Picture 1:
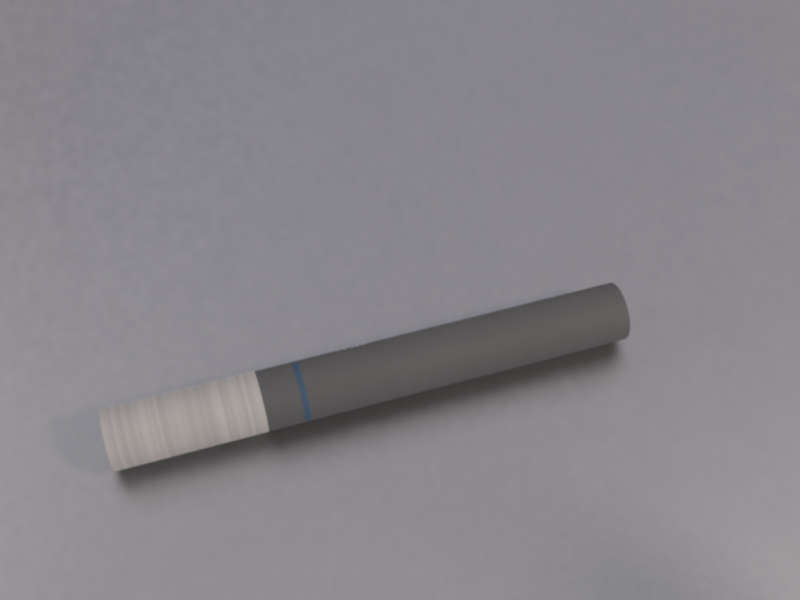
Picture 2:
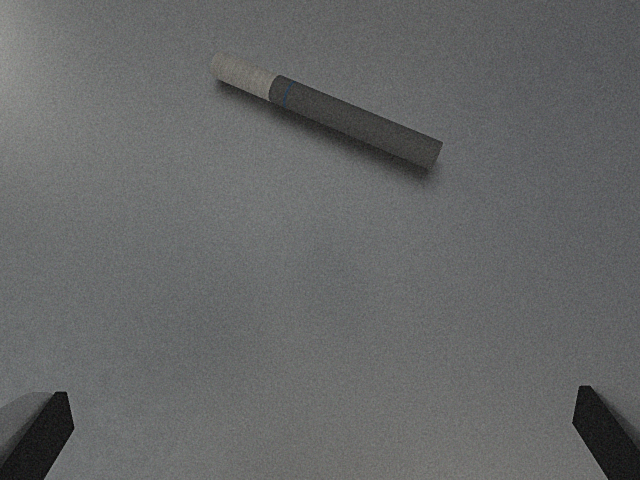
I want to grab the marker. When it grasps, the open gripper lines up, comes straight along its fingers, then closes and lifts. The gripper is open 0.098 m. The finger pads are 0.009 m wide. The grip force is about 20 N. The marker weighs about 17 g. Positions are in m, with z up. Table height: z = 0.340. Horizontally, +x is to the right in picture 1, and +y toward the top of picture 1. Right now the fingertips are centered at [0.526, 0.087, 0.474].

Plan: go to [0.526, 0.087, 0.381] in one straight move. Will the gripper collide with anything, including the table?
No.
